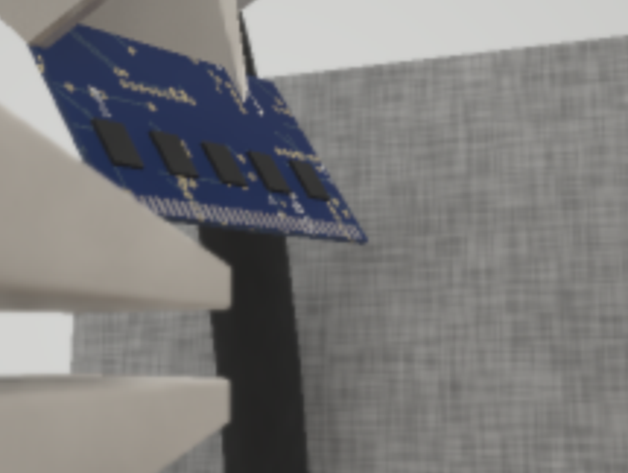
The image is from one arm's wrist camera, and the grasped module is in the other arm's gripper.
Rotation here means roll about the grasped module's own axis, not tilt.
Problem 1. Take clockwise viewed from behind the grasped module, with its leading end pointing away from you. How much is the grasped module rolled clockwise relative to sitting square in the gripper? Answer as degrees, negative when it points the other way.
18
